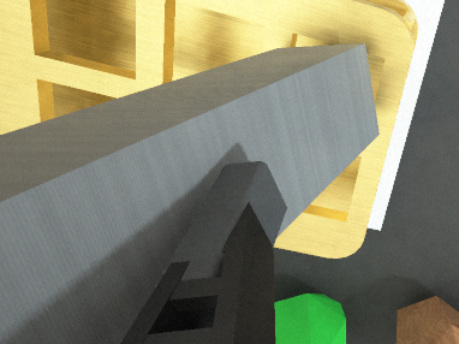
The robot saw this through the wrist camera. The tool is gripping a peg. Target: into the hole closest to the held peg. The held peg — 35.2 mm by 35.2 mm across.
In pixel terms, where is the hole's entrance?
(331, 87)

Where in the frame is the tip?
(329, 91)

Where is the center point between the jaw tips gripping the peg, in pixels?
(137, 200)

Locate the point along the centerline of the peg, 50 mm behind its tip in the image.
(241, 143)

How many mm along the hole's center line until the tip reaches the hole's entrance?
8.3 mm

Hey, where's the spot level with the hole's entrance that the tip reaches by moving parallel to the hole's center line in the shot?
(334, 84)

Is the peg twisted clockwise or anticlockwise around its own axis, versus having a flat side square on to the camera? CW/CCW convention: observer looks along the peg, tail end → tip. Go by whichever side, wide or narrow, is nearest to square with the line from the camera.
Clockwise

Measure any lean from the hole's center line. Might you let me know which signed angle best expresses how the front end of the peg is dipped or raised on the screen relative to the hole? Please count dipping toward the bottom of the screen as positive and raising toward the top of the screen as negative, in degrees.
+4.0°

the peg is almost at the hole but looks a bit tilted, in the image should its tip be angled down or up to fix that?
its tip should be angled up.

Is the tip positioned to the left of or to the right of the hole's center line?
Right

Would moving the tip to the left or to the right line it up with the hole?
Left

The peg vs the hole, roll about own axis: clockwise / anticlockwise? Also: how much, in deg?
Anticlockwise, 22.1 degrees

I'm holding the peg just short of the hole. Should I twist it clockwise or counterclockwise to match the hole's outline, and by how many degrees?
Clockwise, 22.1 degrees.

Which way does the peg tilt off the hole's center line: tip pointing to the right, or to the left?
Right

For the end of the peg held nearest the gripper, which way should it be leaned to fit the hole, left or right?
right

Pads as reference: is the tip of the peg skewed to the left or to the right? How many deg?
Right, 13.1 degrees
